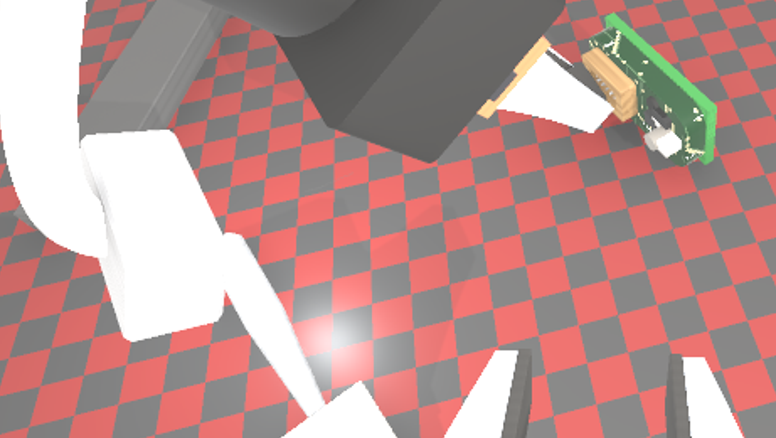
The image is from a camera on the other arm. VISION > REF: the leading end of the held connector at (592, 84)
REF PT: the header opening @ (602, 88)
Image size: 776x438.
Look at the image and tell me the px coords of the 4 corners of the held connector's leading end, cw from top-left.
(582, 61), (607, 98), (603, 106), (578, 70)
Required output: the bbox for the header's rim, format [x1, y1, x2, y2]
[588, 67, 616, 110]
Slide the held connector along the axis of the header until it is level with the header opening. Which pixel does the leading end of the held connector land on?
(594, 83)
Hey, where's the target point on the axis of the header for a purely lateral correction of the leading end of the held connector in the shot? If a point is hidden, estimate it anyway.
(601, 89)
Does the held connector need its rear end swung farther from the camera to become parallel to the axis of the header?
yes
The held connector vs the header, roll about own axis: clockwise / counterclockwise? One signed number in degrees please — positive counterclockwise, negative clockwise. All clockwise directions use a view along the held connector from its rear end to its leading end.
-26.2
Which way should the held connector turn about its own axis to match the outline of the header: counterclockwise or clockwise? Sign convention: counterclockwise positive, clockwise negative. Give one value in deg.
+26.2
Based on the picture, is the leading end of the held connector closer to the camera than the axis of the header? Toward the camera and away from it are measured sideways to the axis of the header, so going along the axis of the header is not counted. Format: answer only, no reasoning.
no
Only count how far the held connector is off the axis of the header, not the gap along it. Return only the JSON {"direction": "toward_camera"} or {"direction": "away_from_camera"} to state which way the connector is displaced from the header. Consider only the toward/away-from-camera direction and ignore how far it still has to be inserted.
{"direction": "away_from_camera"}
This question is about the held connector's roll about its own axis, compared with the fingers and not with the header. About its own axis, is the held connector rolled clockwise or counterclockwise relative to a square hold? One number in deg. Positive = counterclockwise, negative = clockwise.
-26.1
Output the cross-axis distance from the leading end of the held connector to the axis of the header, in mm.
7 mm
